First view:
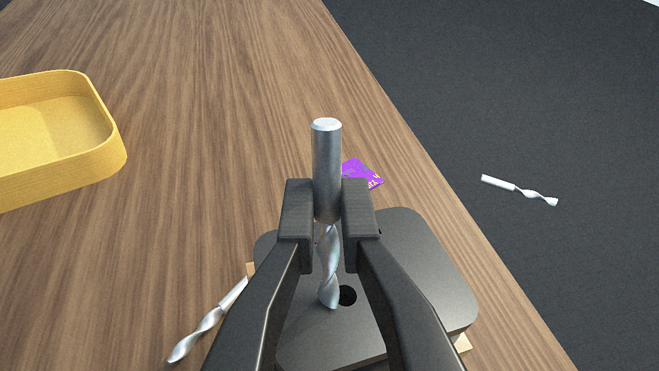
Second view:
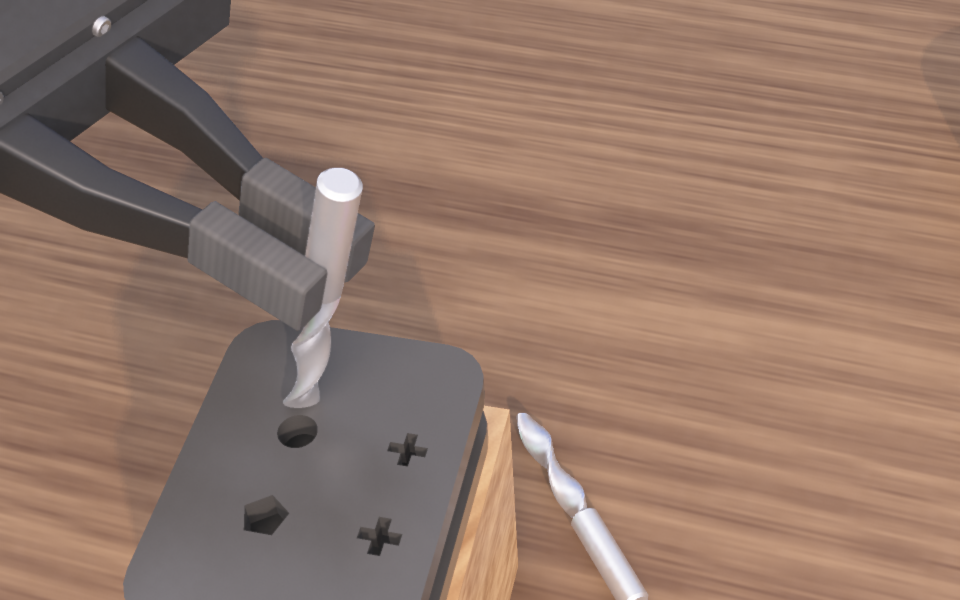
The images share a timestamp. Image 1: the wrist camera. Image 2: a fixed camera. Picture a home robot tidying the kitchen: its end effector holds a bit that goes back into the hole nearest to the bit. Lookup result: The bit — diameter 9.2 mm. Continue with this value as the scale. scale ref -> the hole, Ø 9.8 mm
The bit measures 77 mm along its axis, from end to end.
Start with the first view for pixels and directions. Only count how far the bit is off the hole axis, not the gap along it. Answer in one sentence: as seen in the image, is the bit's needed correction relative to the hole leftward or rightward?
Its needed correction is rightward.
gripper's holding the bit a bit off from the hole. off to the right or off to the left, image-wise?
to the left
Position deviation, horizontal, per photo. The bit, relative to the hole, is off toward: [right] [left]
Left
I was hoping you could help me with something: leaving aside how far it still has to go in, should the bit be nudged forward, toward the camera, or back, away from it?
back
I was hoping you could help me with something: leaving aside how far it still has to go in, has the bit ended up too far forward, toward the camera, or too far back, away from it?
forward
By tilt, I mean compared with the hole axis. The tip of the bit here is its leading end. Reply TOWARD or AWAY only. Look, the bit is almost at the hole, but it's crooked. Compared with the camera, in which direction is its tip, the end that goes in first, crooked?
TOWARD
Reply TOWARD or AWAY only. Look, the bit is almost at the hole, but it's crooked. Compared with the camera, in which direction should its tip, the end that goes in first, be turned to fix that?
AWAY
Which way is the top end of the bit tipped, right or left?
It's tipped left.
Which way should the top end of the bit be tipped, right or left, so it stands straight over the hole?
It should be tipped right.
